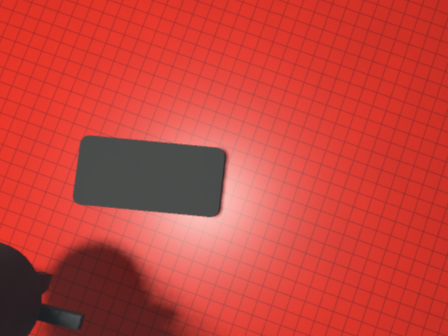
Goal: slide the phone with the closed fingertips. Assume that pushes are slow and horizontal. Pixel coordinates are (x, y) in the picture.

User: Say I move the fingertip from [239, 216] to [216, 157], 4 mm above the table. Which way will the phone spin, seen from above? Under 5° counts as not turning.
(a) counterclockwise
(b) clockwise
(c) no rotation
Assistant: a
